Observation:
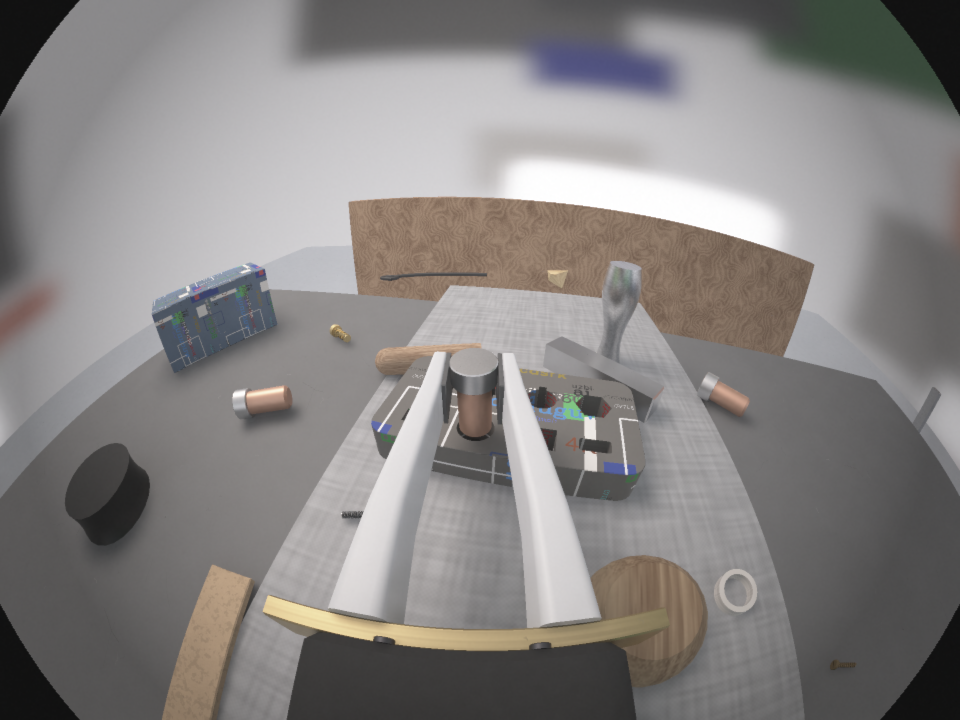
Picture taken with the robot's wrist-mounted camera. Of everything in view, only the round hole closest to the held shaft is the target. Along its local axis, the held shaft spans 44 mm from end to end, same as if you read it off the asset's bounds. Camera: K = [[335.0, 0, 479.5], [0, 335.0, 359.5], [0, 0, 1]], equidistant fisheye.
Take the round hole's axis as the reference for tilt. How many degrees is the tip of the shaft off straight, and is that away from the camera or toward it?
4°, away from the camera
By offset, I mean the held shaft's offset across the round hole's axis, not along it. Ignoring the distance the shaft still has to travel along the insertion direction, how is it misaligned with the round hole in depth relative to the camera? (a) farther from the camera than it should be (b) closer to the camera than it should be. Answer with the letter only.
b
